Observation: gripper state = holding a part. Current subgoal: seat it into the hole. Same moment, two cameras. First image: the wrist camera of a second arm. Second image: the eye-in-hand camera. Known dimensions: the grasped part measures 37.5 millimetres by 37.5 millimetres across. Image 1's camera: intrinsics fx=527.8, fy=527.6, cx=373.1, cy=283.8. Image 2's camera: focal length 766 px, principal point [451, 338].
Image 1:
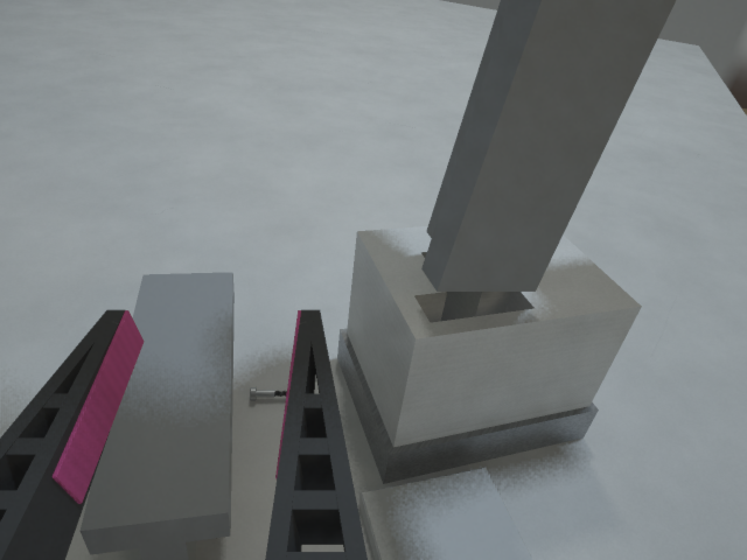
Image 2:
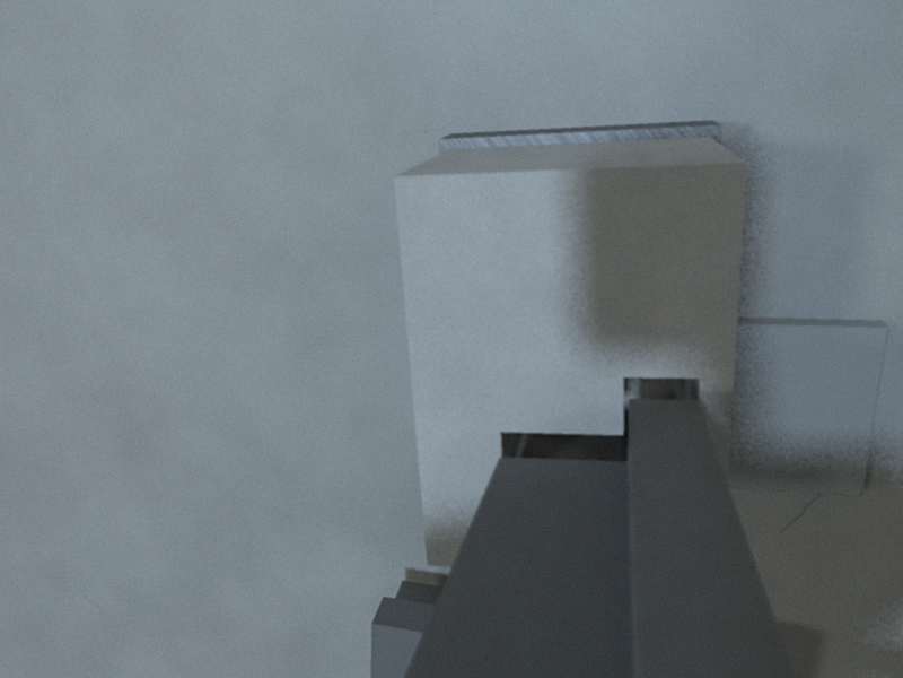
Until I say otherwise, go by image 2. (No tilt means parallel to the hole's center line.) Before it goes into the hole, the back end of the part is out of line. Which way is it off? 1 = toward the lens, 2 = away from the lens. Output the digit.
1

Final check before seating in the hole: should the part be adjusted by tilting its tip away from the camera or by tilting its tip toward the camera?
It should be adjusted by tilting its tip 8° toward the camera.

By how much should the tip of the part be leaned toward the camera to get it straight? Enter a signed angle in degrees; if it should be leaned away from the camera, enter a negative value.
8°

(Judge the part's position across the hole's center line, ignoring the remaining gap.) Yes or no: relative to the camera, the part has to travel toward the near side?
Yes
